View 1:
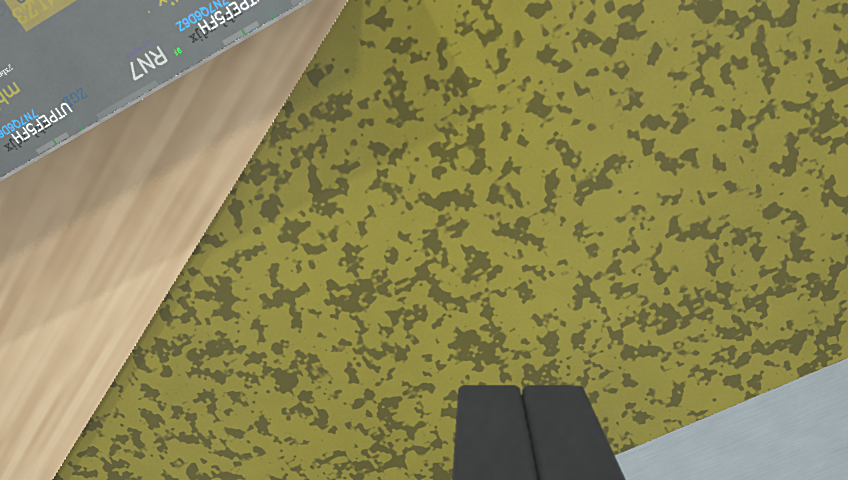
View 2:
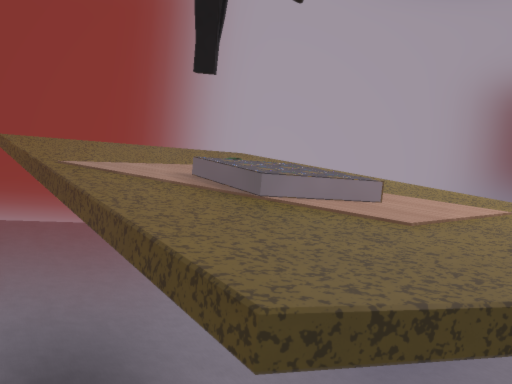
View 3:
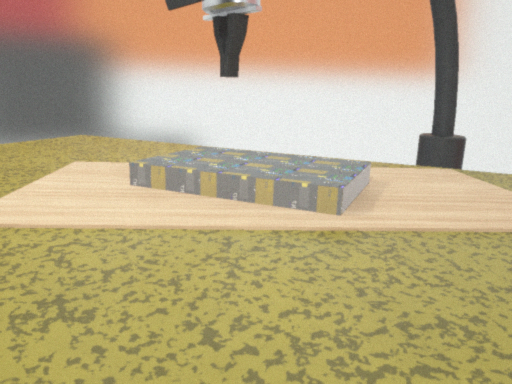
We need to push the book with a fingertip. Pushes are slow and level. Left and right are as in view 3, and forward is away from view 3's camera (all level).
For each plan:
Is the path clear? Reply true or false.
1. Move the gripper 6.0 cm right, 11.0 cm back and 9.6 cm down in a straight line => false
